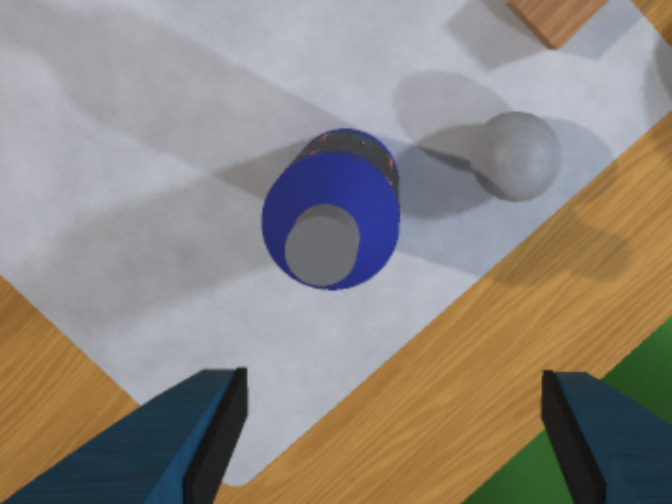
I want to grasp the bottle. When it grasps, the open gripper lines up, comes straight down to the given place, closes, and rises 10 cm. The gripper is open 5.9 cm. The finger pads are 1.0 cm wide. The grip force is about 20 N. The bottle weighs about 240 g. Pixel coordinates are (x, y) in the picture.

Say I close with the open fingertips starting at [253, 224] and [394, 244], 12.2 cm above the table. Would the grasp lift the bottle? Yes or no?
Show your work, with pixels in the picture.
Way in: clear.
The fingers overlap it by 2.0 cm from their tips.
Width at the pads: 2.7 cm
Once gripped, the pads press on it head-on.
Weight: about 240 g
Center of mass: [337, 203], 0.1 cm horizontally from the middle of where it's gripped
The pads can hold that.
Answer: Yes
